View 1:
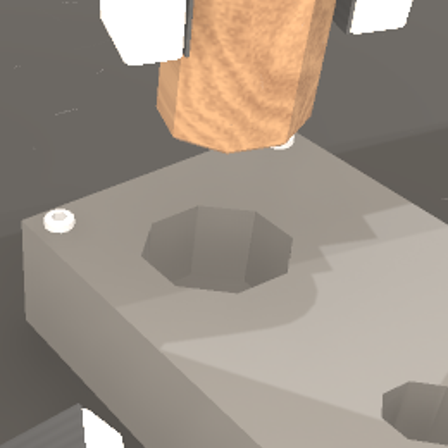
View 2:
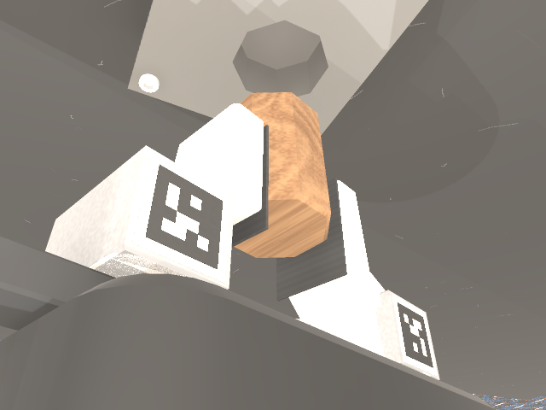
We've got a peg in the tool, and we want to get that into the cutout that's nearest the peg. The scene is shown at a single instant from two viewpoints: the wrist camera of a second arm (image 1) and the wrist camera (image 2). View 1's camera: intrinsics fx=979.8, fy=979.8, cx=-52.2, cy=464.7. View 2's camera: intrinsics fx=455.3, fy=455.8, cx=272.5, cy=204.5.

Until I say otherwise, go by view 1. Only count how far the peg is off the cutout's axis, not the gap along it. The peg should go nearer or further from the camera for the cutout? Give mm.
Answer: Nearer, 3.2 mm.
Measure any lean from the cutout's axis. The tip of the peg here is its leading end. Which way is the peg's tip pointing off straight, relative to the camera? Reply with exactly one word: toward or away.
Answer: away
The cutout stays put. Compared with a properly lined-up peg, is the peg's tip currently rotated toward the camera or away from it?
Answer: The tip is rotated 2° away from the camera.
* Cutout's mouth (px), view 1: (217, 247)
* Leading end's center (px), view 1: (231, 116)
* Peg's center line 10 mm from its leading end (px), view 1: (240, 60)
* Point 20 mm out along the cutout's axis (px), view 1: (229, 150)
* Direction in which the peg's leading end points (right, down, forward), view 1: [0.08, 0.65, 0.75]
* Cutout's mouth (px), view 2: (280, 64)
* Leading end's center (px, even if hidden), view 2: (271, 126)
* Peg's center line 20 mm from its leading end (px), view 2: (273, 182)
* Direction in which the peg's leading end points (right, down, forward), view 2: [-0.03, -0.78, 0.62]
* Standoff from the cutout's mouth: 24.7 mm
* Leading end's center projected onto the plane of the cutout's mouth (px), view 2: (271, 69)
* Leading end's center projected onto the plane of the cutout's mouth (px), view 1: (215, 237)
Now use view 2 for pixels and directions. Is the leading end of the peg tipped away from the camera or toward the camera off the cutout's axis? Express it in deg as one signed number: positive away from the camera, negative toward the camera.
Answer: 2
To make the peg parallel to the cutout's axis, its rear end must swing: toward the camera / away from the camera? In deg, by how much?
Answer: 2° away
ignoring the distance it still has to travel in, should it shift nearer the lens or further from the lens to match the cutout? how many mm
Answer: nearer the lens, 1.6 mm
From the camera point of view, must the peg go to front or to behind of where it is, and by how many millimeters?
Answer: To front, 1.6 mm
